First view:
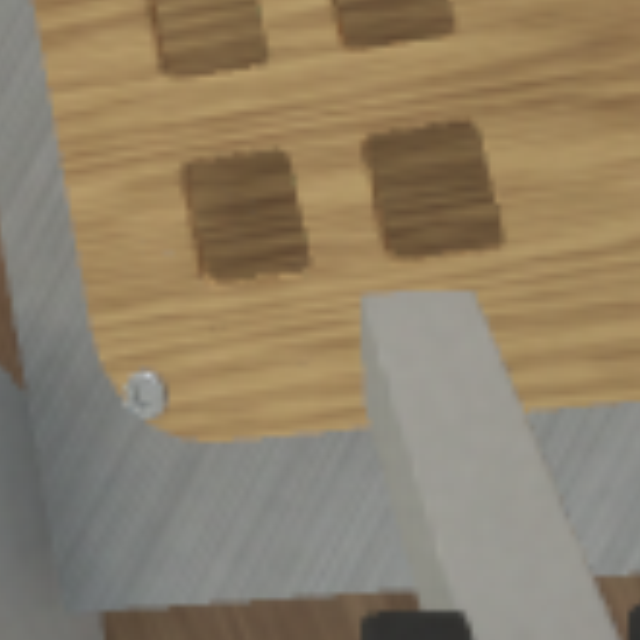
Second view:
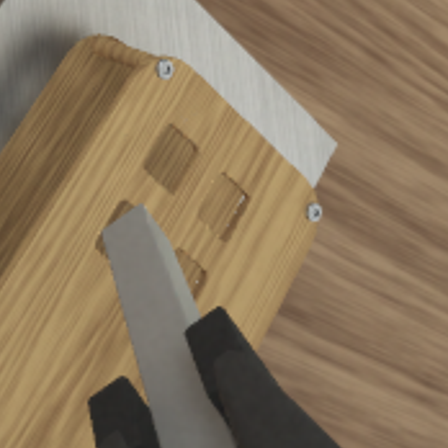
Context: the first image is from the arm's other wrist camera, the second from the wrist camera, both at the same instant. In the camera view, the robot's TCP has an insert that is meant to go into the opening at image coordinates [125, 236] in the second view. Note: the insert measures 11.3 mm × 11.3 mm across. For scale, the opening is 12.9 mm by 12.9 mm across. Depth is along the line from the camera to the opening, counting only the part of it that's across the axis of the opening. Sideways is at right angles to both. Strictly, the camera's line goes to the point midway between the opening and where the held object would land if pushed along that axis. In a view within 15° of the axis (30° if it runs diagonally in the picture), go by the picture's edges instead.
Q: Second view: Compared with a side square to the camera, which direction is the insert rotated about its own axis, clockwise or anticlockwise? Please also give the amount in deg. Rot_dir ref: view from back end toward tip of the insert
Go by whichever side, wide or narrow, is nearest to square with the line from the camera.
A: anticlockwise, 17°

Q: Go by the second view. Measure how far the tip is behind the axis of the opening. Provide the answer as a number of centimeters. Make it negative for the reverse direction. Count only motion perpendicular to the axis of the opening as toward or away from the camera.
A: -1.13

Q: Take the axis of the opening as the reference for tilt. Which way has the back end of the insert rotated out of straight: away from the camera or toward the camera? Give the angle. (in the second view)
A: Toward the camera, 19°

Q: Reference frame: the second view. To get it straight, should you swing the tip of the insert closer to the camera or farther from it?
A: closer

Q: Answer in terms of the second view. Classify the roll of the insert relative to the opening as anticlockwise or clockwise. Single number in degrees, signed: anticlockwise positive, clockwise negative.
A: -12

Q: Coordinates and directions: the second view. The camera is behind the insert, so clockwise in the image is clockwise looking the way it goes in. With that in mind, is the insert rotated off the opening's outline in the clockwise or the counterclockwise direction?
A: It's rotated off in the clockwise direction.

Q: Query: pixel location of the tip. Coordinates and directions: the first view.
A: [420, 349]

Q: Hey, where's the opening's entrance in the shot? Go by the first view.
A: [431, 193]

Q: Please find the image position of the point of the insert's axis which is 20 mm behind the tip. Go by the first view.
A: [459, 463]

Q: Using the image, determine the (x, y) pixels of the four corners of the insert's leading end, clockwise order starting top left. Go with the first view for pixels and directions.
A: [359, 293], [476, 289], [480, 405], [363, 410]

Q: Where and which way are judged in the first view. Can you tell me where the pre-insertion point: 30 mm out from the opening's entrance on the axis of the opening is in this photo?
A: [352, 257]

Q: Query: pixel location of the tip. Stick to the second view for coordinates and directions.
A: [135, 238]

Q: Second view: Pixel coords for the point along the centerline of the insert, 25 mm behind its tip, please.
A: [158, 304]

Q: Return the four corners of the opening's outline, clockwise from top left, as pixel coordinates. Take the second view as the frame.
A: [122, 197], [156, 227], [127, 276], [93, 246]

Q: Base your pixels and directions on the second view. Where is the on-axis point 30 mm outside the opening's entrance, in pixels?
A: [208, 292]

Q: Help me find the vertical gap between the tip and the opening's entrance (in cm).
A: 1.63 cm

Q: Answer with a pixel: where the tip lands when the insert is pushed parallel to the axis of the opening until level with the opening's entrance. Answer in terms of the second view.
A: [94, 211]

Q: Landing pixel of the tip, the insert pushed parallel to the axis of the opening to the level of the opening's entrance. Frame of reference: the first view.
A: [459, 308]
